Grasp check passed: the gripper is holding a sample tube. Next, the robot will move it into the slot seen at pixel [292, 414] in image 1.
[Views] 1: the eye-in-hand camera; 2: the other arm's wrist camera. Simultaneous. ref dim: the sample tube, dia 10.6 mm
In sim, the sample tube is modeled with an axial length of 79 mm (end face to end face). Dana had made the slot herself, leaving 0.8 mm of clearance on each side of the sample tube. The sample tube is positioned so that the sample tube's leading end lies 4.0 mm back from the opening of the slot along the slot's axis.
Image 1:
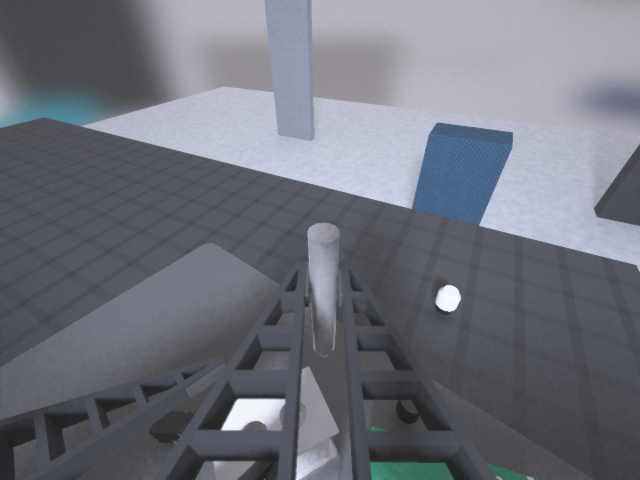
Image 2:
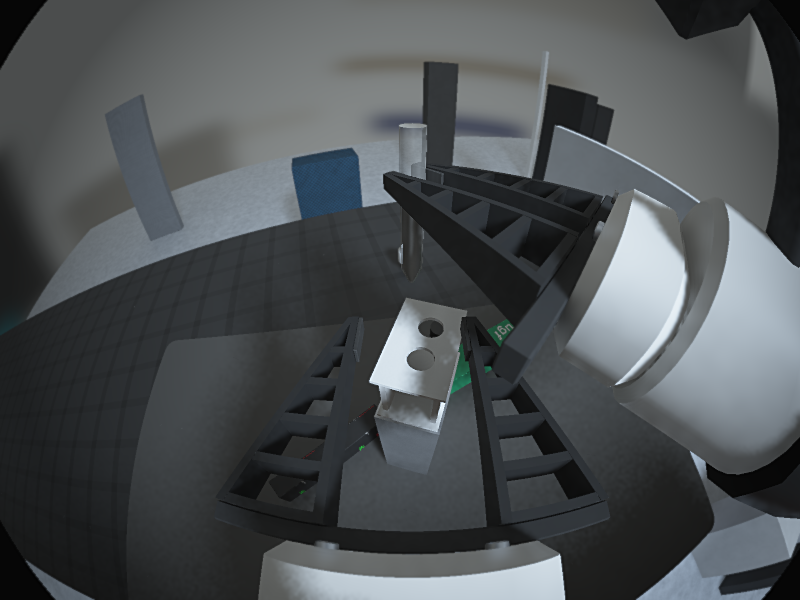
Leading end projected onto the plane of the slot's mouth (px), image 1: [323, 359]
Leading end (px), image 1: [323, 355]
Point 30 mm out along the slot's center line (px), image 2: [435, 278]
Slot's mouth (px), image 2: [431, 327]
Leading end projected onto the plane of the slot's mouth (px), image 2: [411, 287]
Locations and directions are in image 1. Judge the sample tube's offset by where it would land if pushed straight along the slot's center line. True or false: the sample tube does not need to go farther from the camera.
True
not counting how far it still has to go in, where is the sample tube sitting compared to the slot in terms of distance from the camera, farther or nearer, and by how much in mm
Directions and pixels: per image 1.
farther, 24 mm
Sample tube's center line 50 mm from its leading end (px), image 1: [323, 290]
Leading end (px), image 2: [411, 281]
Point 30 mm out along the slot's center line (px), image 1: [287, 383]
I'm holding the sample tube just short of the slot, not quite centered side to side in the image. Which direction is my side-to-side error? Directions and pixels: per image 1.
Rightward.
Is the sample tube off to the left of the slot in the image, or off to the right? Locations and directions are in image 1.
It's off to the right.
